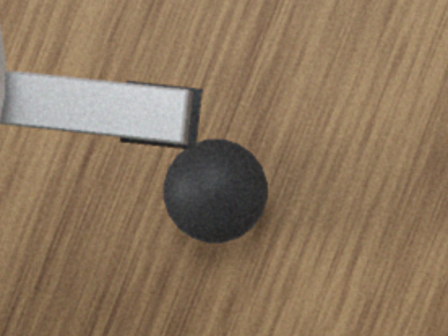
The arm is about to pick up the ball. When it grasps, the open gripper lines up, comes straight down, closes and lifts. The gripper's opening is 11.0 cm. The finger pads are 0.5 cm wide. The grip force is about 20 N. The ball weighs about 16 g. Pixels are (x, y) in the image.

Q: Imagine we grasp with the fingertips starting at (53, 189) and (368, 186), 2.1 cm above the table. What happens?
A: It's held firmly, and lifts cleanly.
